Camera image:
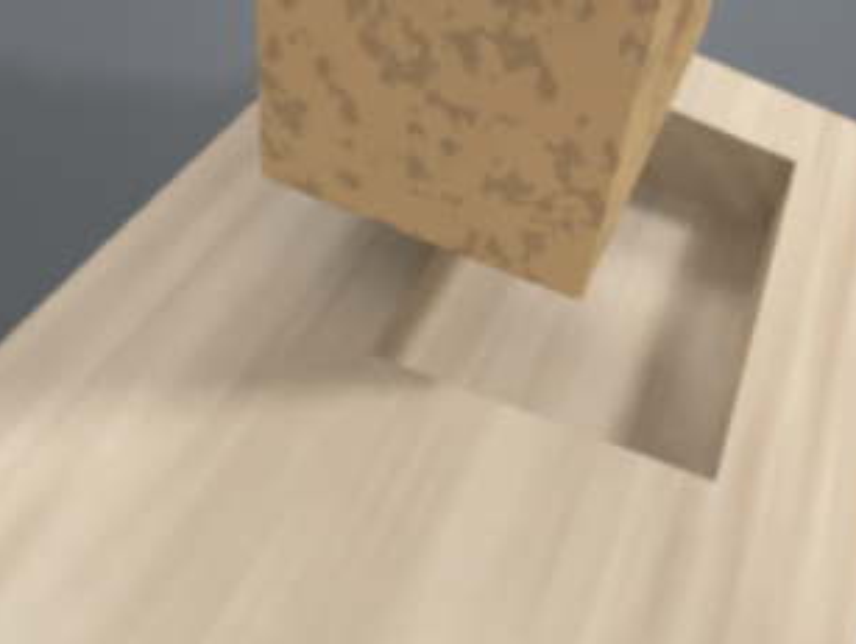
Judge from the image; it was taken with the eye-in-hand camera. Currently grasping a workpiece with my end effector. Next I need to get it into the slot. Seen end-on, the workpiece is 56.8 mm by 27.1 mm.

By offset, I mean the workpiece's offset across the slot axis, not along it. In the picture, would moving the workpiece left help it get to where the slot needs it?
No

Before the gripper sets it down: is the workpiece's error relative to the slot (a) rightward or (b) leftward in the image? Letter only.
b

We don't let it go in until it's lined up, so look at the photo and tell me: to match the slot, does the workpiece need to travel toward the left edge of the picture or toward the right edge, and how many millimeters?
Toward the right edge, 13.2 mm

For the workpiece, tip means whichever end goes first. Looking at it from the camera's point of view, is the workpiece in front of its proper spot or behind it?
behind
